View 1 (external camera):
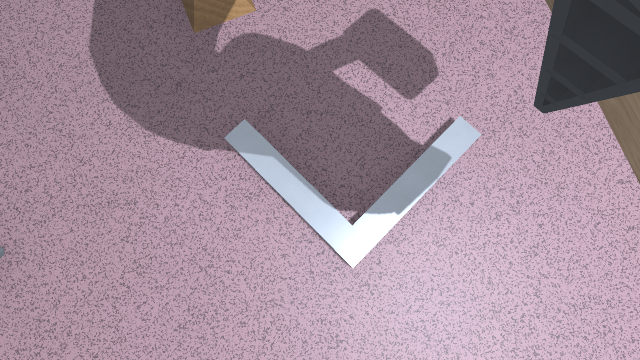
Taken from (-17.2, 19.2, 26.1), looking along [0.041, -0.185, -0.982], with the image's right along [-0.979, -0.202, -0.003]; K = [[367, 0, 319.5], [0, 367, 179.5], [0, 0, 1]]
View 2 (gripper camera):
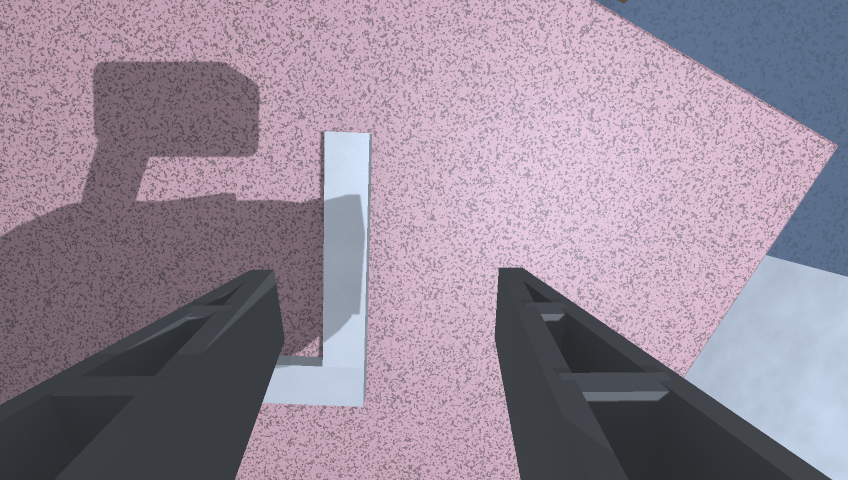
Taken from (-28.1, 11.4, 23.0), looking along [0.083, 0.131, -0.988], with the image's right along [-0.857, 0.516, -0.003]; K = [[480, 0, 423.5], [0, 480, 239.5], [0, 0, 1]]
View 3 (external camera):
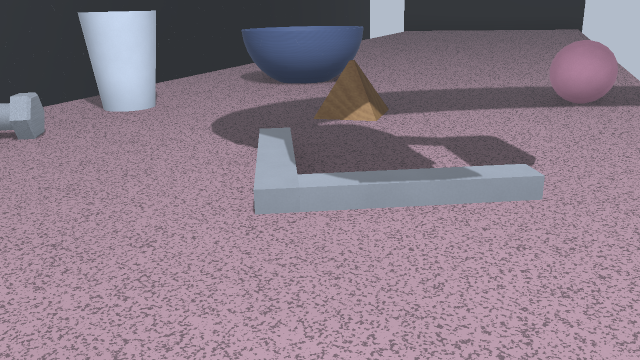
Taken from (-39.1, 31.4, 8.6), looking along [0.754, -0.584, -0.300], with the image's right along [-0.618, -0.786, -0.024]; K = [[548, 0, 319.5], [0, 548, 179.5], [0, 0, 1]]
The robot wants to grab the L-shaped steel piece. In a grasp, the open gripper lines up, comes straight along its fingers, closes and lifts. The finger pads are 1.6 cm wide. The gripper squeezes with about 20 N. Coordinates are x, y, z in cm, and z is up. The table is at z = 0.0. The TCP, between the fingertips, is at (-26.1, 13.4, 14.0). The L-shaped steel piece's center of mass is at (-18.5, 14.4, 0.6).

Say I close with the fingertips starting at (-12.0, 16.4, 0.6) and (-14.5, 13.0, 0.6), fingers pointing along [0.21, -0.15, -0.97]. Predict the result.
It's held firmly, and lifts cleanly.
